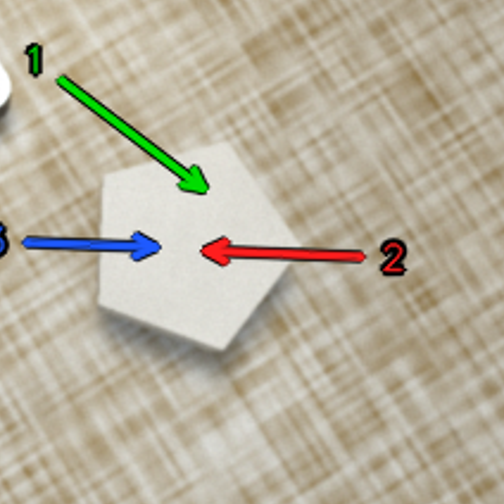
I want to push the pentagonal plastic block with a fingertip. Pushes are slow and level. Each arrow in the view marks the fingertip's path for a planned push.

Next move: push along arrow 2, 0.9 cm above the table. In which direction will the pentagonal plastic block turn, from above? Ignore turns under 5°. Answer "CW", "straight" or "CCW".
straight
